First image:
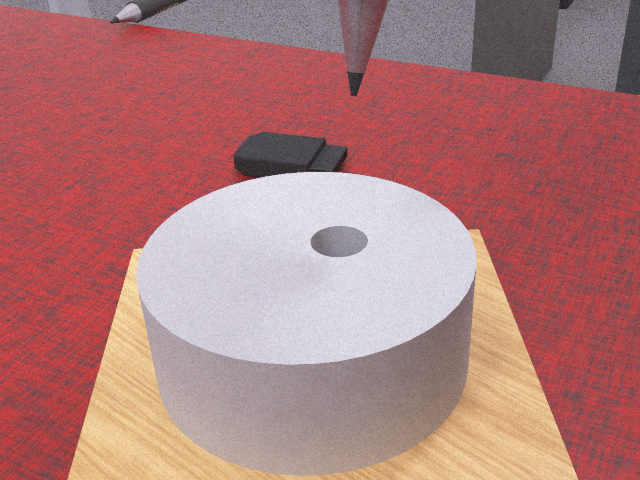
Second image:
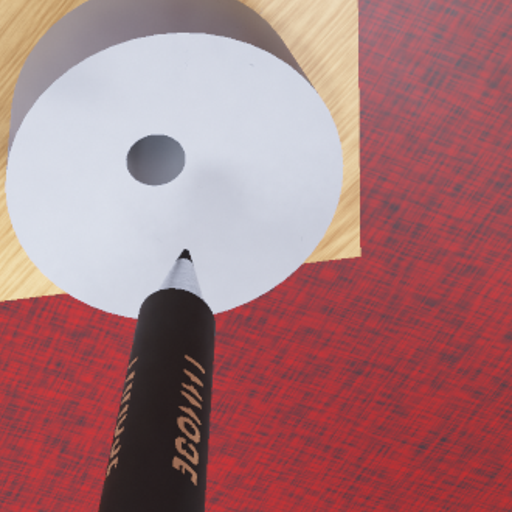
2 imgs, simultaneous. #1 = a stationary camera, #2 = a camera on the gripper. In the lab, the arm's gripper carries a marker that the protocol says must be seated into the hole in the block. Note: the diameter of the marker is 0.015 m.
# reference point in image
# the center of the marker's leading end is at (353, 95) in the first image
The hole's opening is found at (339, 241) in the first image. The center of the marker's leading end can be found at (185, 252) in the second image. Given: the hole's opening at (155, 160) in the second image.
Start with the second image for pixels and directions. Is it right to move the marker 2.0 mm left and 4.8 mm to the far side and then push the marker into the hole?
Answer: No. Tilt the marker's back end 12 deg right and 9 deg to the far side, pivoting on its leading end. Then make that move, and guide it straight in.
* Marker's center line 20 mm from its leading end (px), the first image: (361, 15)
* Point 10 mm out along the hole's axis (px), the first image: (338, 211)
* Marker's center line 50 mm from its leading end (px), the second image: (163, 420)
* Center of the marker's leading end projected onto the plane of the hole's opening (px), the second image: (159, 144)
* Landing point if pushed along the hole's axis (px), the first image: (356, 242)
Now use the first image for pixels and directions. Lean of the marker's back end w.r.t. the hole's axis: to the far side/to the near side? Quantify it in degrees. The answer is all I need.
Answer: Far side, 13 deg
